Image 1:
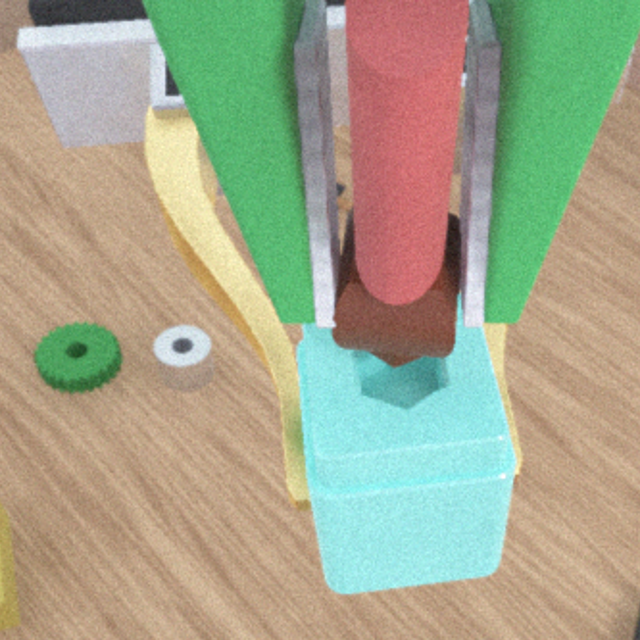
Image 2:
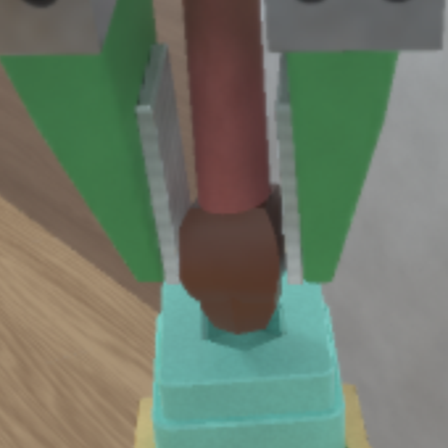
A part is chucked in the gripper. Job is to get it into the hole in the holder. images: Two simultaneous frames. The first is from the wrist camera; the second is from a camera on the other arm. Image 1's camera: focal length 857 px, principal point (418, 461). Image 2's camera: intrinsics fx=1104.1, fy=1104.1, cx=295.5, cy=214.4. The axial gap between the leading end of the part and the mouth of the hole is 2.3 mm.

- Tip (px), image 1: (397, 340)
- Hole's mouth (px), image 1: (400, 368)
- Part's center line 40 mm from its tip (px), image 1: (404, 99)
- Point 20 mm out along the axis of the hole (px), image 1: (397, 250)
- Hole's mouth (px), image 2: (243, 321)
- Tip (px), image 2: (243, 321)
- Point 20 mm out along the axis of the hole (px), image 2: (236, 205)
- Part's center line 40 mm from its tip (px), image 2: (224, 47)
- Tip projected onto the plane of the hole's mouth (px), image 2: (244, 334)
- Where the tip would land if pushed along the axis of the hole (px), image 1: (397, 351)
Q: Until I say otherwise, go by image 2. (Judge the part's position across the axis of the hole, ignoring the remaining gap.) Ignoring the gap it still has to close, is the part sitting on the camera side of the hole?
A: Yes
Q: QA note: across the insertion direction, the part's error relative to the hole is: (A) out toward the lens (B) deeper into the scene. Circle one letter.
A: A
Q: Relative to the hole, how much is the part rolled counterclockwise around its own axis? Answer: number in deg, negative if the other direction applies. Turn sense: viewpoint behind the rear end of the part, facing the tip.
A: -12
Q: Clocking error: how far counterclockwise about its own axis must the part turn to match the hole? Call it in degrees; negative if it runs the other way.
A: 12
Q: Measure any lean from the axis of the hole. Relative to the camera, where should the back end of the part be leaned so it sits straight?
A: Toward the camera
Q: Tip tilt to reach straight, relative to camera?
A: 12° away from the camera.
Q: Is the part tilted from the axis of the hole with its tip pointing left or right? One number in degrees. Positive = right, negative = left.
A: 0
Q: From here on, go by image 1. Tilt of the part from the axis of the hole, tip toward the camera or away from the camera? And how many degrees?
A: Away, 11°
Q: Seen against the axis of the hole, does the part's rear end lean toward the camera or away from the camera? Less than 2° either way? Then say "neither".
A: Toward
